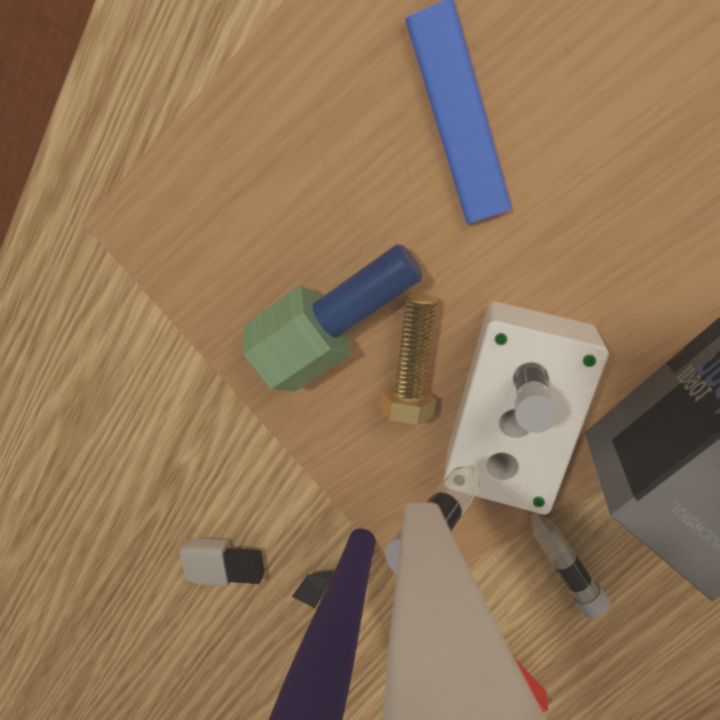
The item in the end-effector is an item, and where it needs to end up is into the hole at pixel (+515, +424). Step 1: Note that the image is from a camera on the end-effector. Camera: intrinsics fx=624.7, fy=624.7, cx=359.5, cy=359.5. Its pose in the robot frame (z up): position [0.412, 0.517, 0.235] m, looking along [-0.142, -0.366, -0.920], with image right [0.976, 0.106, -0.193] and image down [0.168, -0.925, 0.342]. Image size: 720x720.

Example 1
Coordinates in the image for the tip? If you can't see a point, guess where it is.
[473, 468]
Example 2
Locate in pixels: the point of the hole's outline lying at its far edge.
[516, 438]
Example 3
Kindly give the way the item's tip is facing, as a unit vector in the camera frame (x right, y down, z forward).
[0.48, -0.31, 0.82]
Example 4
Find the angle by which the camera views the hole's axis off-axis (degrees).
26
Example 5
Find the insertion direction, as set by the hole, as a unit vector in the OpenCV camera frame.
[0.19, -0.34, 0.92]
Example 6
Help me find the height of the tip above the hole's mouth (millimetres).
26
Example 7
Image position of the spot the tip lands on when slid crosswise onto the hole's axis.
[518, 459]
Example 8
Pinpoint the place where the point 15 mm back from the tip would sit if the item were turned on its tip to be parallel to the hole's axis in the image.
[472, 493]
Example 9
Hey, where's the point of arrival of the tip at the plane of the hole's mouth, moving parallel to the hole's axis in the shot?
[475, 433]
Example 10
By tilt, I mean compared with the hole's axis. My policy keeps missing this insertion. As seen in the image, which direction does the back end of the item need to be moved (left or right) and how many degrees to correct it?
Right, 17 degrees
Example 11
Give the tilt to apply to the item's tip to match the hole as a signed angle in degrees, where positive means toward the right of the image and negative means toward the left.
-17°
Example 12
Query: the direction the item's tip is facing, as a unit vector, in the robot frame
[0.30, 0.04, -0.95]
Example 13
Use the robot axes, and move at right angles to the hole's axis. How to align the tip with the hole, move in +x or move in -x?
+x
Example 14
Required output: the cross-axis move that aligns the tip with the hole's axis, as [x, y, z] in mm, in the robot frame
[13.3, 6.3, 0.0]
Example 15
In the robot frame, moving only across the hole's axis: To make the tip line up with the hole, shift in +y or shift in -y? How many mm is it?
6 mm +y
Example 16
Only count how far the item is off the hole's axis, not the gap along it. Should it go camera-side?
Yes.
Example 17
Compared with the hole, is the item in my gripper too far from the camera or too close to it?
It's too far from the camera.
